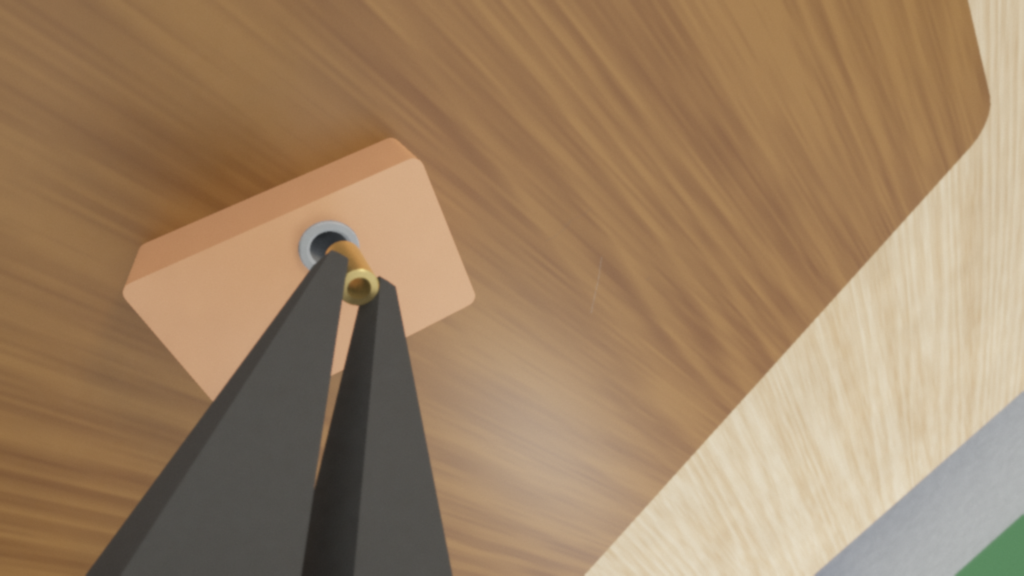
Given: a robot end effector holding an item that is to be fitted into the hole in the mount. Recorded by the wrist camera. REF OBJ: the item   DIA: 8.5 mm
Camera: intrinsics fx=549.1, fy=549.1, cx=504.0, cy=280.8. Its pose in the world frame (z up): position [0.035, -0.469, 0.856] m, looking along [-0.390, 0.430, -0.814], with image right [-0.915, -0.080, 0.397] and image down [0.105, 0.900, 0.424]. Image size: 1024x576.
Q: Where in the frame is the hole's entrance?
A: (330, 250)
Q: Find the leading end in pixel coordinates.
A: (343, 257)
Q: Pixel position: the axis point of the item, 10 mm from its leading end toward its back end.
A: (351, 273)
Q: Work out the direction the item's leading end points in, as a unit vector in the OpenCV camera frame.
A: [-0.43, -0.40, 0.81]
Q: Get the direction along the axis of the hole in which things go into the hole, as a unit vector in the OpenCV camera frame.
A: [-0.40, -0.42, 0.81]
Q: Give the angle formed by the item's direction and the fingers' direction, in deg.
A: 33
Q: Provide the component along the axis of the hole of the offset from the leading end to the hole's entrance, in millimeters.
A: 16
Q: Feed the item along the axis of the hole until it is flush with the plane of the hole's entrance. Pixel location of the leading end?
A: (333, 233)
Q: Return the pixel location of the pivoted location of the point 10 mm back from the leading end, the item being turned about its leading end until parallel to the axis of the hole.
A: (350, 274)
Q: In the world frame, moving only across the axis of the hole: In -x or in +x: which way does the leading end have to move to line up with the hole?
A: +x
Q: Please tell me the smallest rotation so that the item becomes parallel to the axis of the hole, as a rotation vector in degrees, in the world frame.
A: [-1, 2, 0]
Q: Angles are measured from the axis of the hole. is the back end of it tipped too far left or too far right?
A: right
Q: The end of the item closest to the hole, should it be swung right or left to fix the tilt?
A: It should be swung right.
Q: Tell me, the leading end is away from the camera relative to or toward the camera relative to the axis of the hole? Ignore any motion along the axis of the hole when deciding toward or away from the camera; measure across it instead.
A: toward
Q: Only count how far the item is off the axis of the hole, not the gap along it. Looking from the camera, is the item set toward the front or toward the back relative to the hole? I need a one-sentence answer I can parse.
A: It is set toward the front.
